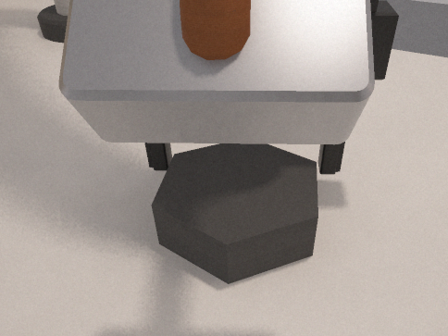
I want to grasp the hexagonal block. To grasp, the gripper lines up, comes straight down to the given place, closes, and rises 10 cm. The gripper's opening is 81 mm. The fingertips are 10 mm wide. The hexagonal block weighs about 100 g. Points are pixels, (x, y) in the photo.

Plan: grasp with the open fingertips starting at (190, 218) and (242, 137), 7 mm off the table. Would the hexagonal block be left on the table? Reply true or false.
true
